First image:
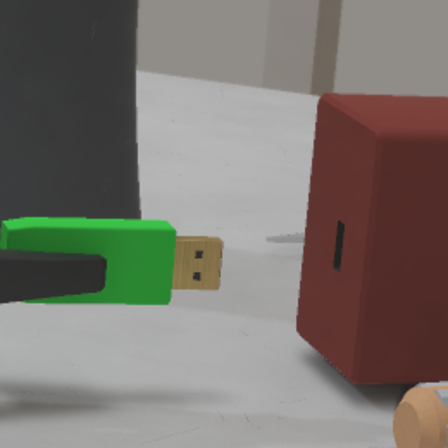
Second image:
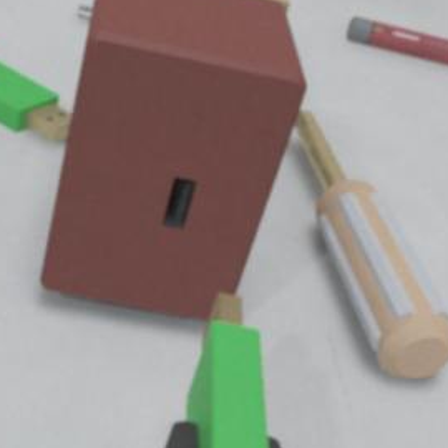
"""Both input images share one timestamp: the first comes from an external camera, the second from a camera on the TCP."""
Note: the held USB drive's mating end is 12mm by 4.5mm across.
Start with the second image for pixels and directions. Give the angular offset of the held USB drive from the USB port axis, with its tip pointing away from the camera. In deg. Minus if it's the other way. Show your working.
If it were straight, the held USB drive would be seen about 40° from end-on
It's seen about 39° from end-on
Its tail end leans 40 - 39 = 1° closer to the camera, so its tip points farther from the camera
=> 1

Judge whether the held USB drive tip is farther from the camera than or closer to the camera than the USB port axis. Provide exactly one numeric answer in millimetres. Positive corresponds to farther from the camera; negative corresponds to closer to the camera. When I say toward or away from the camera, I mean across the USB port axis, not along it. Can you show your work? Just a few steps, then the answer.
The second image: tip at (221, 319), USB port at (179, 203)
The first image: tip at (218, 263), USB port at (338, 246)
Let g be the gap along the axis, d the offset away from the second image's camera, and s the offset to the right in the second image
s ≈ 7.3 mm
In the second image it looks 21.1 mm out along the axis: 0.53 g + 0.84 d - 0.03 s = 21.1
In the first image it looks 28.3 mm out along the axis: 0.93 g - 0.01 d - 0.36 s = 28.3
Solving: g = 33.3 mm, d = 4.4 mm
=> 4.4

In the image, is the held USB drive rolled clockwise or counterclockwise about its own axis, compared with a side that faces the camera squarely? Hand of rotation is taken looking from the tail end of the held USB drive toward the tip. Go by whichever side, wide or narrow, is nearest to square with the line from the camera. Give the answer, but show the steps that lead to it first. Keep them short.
Across its tip, its midline runs from (209, 316) to (233, 321)
Square to the camera, that would run from (209, 319) to (233, 319)
So it's rolled about 16° clockwise
=> Clockwise

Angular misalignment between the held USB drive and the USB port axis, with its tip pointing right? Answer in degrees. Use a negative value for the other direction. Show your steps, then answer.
Tip at (221, 319)
20 mm back along its center line: (222, 397)
If it were straight, that would be at (226, 398)
The difference has a component of 4.1 px left
At about 6.15 px/mm, that's 4.1 / 6.15 = 0.7 mm
Its tail end leans asin(0.7 / 20) = 2° that way, so its tip points right
=> 2

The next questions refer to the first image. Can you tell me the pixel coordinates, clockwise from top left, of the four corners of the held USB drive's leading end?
(218, 236), (223, 241), (219, 290), (214, 285)

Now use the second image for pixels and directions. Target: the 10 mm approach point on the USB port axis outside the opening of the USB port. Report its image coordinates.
(179, 230)

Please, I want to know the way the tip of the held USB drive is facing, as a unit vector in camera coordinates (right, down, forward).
[0.05, -0.54, 0.84]

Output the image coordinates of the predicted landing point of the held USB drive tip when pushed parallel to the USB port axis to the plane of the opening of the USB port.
(214, 219)

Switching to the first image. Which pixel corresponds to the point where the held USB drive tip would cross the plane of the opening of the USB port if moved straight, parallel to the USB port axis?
(349, 263)

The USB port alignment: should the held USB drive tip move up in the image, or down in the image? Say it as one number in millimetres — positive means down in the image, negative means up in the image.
-4.2

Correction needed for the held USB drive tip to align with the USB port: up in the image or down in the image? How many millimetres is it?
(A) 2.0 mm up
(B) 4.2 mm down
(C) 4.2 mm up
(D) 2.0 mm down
C

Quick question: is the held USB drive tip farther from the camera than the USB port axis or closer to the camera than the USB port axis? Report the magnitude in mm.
Closer, 7.3 mm
